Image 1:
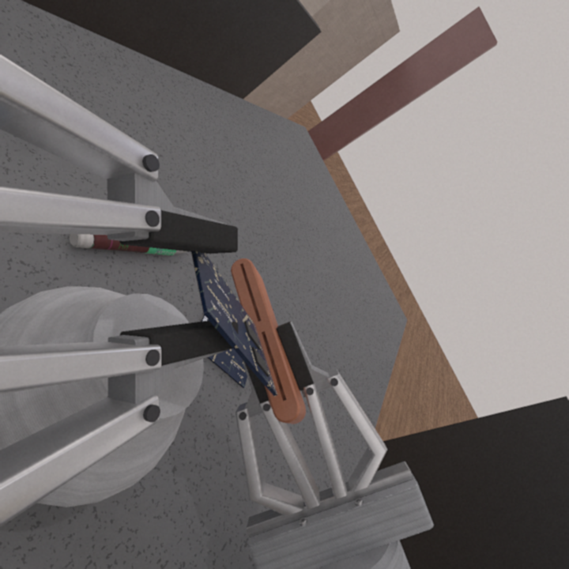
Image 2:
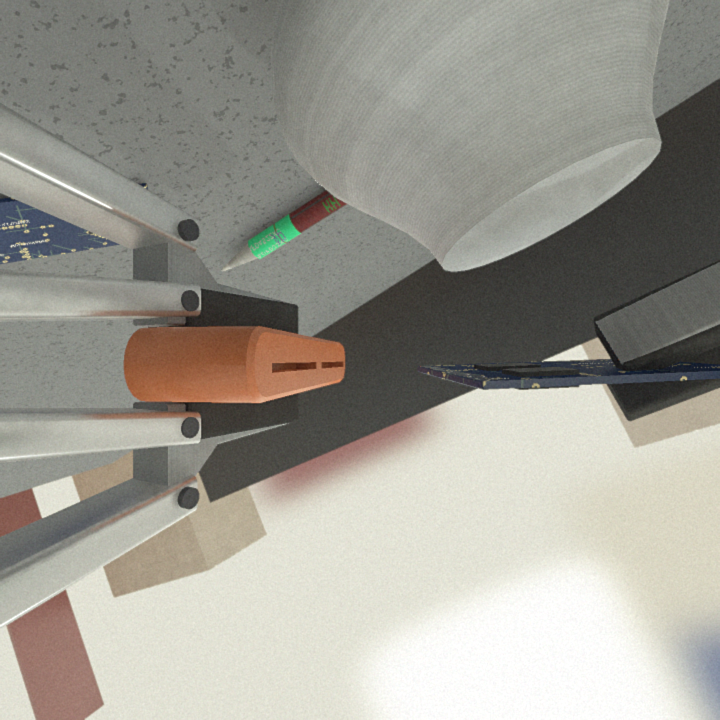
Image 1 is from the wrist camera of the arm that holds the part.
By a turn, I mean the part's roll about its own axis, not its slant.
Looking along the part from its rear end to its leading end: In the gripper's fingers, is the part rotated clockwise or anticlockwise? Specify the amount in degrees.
Anticlockwise, 32°

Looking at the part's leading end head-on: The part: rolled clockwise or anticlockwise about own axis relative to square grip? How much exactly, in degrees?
Clockwise, 32°

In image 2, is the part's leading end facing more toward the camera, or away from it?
Toward

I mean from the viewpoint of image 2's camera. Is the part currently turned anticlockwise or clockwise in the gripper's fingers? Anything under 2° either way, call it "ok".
Clockwise

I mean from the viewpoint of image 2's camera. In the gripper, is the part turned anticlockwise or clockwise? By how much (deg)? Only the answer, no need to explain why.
Clockwise, 32°
